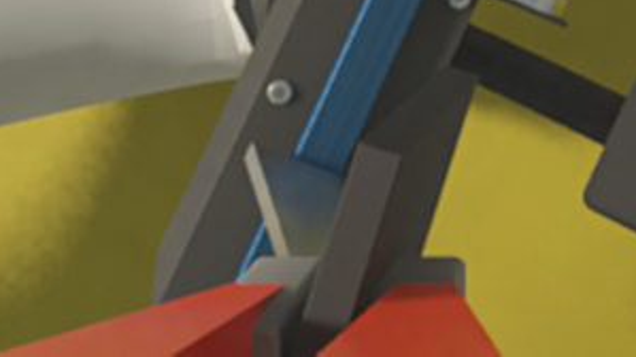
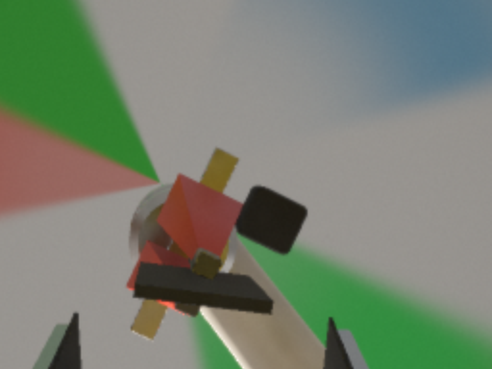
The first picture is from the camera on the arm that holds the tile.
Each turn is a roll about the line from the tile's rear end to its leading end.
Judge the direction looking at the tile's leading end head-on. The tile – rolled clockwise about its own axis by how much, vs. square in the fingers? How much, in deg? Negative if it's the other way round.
-18
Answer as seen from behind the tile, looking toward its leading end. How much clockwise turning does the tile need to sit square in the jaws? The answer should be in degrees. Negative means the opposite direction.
-18
